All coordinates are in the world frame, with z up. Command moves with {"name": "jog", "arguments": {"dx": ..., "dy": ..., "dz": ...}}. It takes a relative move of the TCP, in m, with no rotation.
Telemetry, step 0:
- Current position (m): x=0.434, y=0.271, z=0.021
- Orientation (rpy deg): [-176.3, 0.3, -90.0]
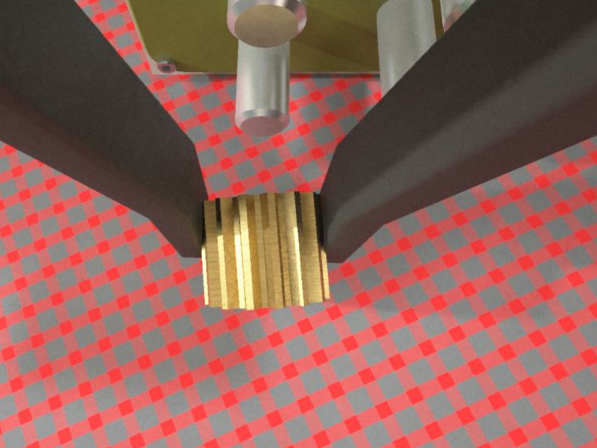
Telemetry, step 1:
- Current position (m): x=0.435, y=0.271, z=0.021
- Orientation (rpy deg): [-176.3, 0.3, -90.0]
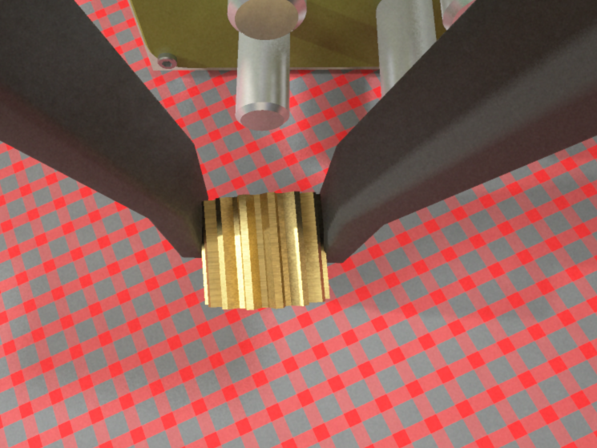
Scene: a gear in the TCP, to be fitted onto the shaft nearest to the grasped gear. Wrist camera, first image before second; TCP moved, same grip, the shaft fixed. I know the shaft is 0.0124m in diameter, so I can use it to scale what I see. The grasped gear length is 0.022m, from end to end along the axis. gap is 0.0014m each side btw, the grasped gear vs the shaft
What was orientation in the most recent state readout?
[-176.3, 0.3, -90.0]

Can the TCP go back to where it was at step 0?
{"name": "jog", "arguments": {"dx": -0.001, "dy": 0.000, "dz": 0.000}}
